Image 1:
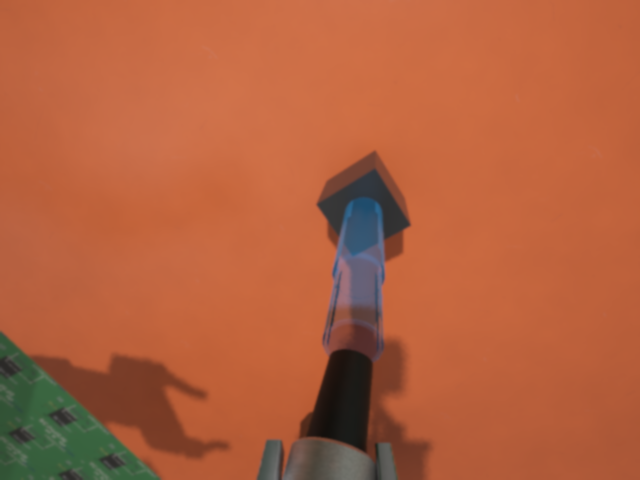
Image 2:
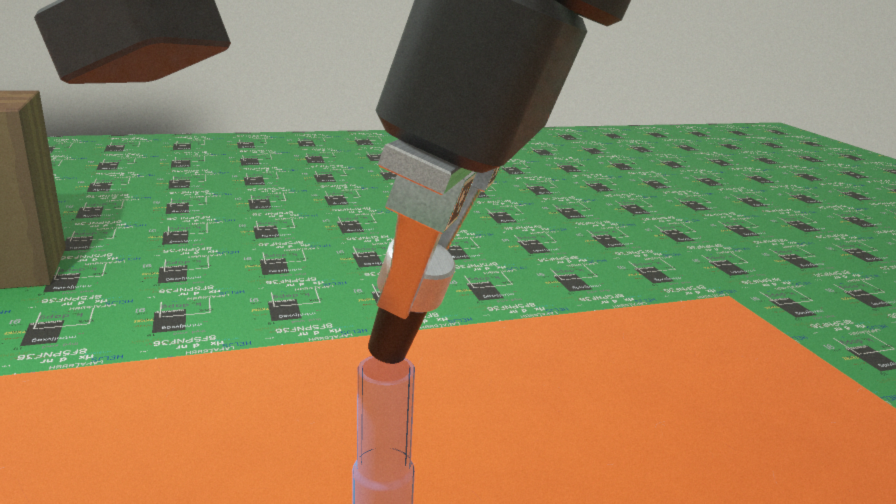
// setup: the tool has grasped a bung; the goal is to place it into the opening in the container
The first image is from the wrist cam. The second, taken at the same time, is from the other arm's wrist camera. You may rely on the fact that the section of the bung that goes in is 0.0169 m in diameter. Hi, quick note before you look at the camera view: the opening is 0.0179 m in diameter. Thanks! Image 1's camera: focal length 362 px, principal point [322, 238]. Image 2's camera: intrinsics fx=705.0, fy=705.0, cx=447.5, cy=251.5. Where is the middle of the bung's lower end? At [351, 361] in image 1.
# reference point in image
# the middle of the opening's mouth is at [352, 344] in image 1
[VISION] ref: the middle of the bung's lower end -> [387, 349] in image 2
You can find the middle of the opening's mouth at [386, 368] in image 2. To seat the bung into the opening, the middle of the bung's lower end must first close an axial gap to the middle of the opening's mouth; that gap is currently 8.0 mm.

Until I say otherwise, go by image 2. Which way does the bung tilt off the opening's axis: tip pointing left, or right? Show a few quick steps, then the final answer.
Tip at [387, 349]
10 mm back along its center line: [394, 329]
If it were straight, that would be at [387, 325]
The difference has a component of 7.1 px right
At about 2.78 px/mm, that's 7.1 / 2.78 = 2.6 mm
Its back end leans asin(2.6 / 10) = 15° that way, so its tip points left
Answer: left
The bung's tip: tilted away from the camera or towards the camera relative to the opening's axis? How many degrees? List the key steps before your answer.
Tip at [387, 349]
10 mm back along its center line: [394, 329]
If it were straight, that would be at [387, 325]
The difference has a component of 2.6 px towards the camera
At about 1.36 px/mm, that's 2.6 / 1.36 = 1.9 mm
Its back end leans asin(1.9 / 10) = 11° that way, so its tip points away from the camera
Answer: away, 11 degrees
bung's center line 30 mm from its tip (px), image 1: [332, 462]
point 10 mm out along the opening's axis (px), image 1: [350, 365]
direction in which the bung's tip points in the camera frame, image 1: [0.23, -0.66, 0.72]
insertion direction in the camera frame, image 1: [0.13, -0.42, 0.90]
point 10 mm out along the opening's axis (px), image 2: [387, 344]
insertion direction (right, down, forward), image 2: [-0.06, 0.92, 0.39]
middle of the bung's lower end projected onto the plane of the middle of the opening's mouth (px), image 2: [386, 368]
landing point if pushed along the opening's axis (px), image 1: [352, 344]
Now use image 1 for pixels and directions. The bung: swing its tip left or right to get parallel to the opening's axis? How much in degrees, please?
left, 5 degrees
